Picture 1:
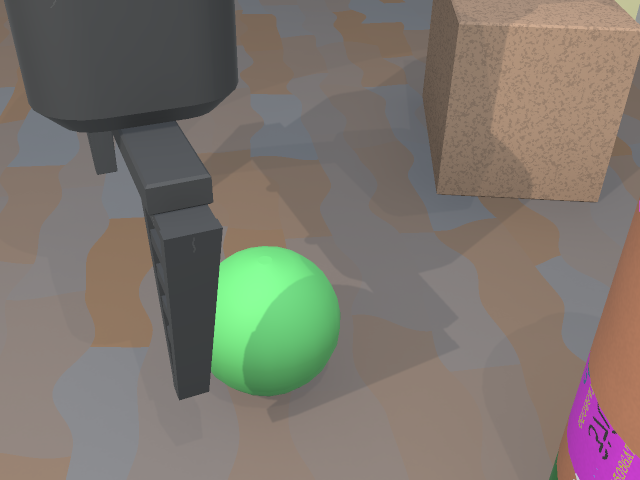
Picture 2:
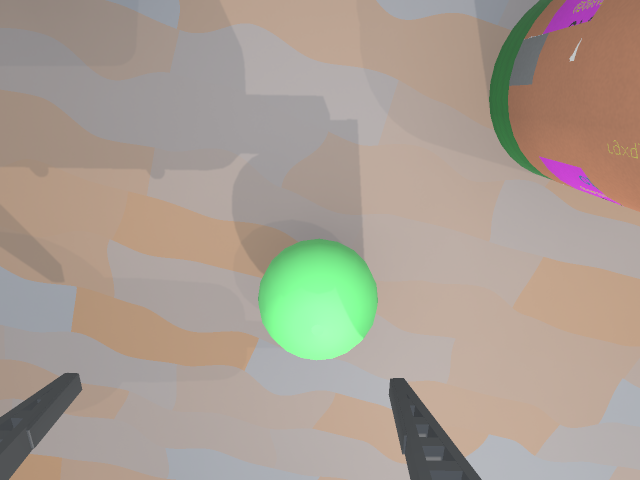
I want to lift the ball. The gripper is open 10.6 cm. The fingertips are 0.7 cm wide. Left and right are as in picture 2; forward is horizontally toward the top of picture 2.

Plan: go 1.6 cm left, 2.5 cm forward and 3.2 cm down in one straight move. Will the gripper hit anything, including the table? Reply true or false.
true
